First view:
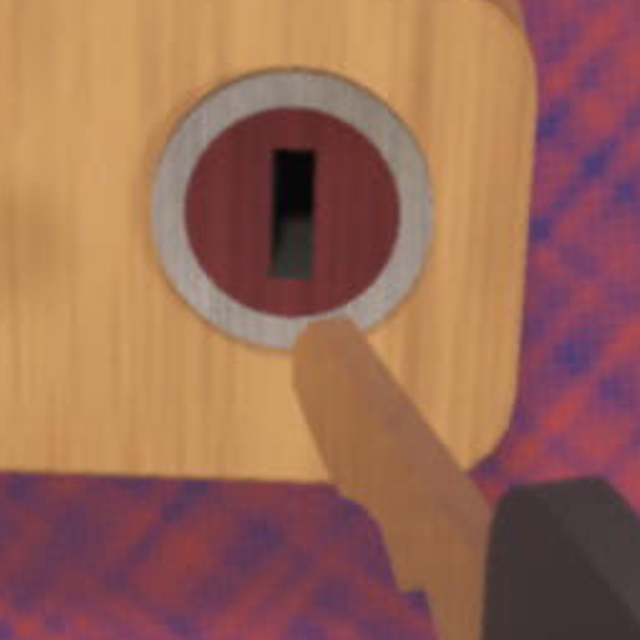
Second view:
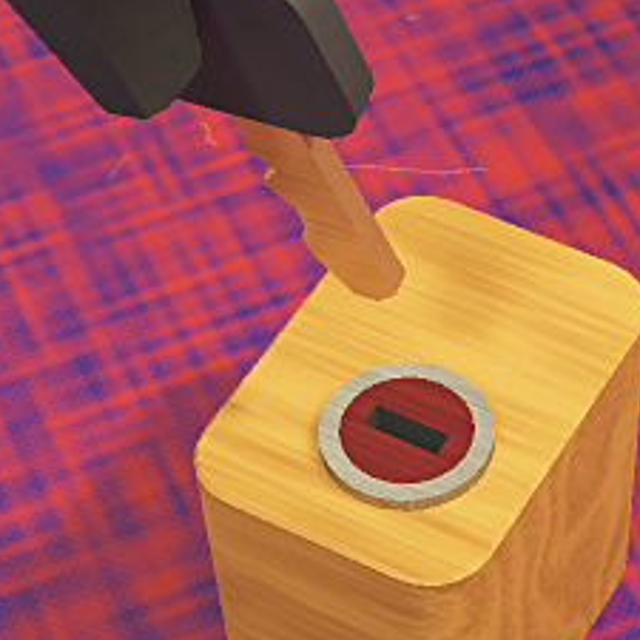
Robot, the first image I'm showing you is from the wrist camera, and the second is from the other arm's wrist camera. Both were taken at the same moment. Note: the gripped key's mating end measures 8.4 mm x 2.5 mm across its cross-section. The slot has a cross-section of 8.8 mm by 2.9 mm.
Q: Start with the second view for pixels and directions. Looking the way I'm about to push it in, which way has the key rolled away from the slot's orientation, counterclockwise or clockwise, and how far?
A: Counterclockwise, 2.3°.
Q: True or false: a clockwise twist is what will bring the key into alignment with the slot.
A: True
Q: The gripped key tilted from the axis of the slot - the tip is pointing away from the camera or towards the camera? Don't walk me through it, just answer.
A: Away
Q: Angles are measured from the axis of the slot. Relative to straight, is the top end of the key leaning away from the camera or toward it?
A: It leans 12.8 degrees toward the camera.
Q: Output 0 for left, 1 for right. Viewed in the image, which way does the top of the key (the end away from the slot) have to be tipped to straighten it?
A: 1
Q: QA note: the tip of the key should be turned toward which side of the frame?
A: Left
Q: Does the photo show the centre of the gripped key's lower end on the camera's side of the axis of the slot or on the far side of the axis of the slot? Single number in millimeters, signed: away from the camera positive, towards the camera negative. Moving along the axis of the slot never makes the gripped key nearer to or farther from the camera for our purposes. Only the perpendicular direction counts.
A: -0.4
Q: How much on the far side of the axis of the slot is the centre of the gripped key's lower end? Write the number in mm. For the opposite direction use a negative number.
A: -0.4
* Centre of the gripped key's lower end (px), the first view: [311, 361]
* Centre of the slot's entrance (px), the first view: [292, 214]
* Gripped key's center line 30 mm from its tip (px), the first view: [494, 625]
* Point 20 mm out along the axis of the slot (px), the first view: [284, 314]
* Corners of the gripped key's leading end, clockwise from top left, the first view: [291, 344], [332, 339], [331, 378], [291, 383]
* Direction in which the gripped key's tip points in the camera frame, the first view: [-0.32, -0.56, 0.77]
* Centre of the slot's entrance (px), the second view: [406, 429]
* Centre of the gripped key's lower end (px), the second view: [372, 287]
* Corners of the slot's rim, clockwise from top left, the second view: [377, 405], [449, 435], [436, 455], [363, 423]
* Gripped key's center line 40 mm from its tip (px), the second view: [225, 49]
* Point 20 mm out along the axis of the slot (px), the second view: [399, 300]
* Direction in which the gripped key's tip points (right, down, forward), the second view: [0.27, 0.29, 0.92]
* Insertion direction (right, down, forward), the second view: [0.03, 0.52, 0.85]
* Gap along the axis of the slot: 22.5 mm
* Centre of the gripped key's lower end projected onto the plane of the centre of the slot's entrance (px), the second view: [382, 434]
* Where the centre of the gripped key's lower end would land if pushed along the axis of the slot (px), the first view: [317, 244]
